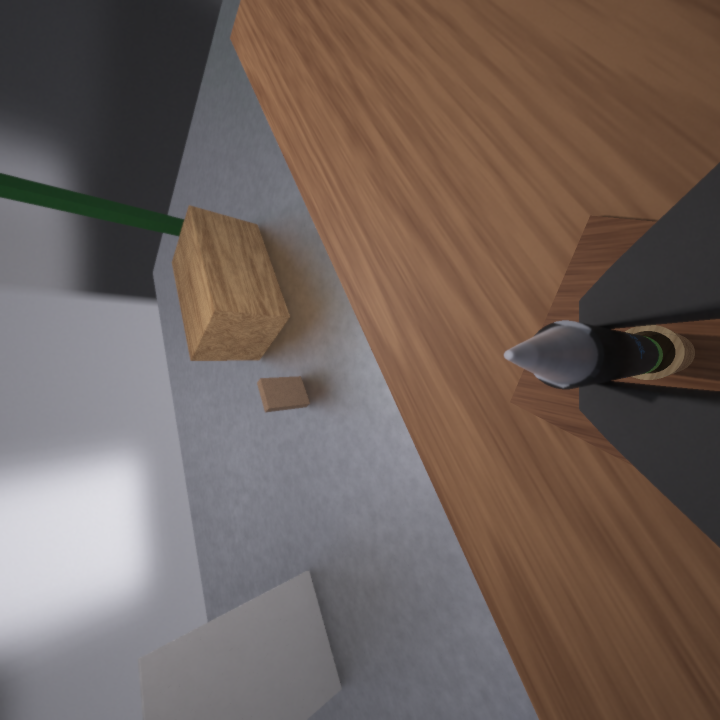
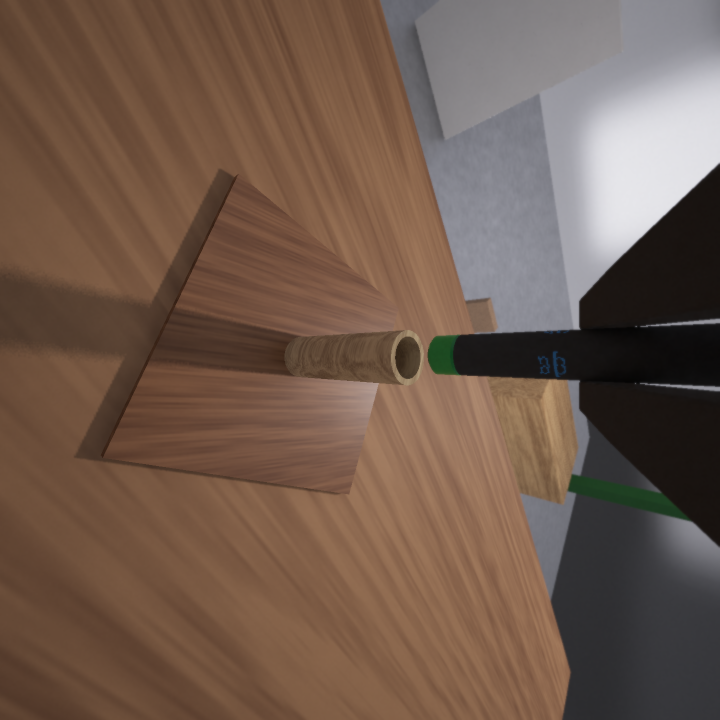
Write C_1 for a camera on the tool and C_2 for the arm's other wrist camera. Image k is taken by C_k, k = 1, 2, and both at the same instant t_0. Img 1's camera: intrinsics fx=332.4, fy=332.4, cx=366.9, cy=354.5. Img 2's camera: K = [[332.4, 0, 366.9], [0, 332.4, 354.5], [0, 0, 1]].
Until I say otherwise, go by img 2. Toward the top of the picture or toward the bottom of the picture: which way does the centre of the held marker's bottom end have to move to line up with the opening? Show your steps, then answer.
Leading end at [436, 355], opening at [408, 357]
Gap along the axis ≈ 11.1 mm
Pushed straight in, it lands at [410, 355]
Its miss has a component of 2.7 px toward the top of the picture
Scale that way ≈ 2.72 px/mm
Offset = 2.7 / 2.72 = 1.0 mm
Answer: Down
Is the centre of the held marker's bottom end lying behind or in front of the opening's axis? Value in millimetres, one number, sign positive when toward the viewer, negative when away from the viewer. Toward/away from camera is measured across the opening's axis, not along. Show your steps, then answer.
Leading end at [436, 355], opening at [408, 357]
Gap along the axis ≈ 11.1 mm
Pushed straight in, it lands at [410, 355]
Its miss has a component of 1.7 px away from the viewer
Scale that way ≈ 1.61 px/mm
Offset = 1.7 / 1.61 = 1.1 mm
Answer: -1.1
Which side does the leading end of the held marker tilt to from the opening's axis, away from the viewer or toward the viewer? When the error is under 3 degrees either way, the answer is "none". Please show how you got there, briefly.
If it were straight, the held marker would be seen about 59° from end-on
It's seen about 60° from end-on
Its rear end leans 60 - 59 = 1° away from the viewer, so its leading end points toward the viewer
Answer: none
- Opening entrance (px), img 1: [646, 352]
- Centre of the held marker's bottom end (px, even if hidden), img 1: [637, 355]
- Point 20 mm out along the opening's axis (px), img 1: [636, 352]
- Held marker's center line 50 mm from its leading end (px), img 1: [597, 355]
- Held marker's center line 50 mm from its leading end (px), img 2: [615, 355]
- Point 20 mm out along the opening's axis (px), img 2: [458, 358]
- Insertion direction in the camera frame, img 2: [-0.73, 0.00, 0.68]
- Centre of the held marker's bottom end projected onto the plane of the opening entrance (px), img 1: [642, 355]
